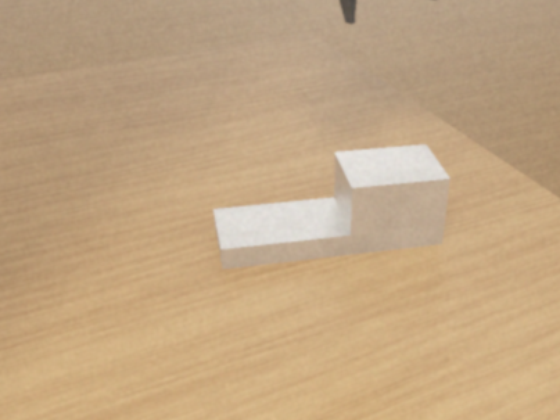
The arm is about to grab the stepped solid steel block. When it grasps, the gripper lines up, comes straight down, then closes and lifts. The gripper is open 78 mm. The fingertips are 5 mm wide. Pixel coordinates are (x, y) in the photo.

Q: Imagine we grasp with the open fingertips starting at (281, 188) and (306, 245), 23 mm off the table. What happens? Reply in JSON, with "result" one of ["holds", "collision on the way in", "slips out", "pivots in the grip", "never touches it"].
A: {"result": "never touches it"}
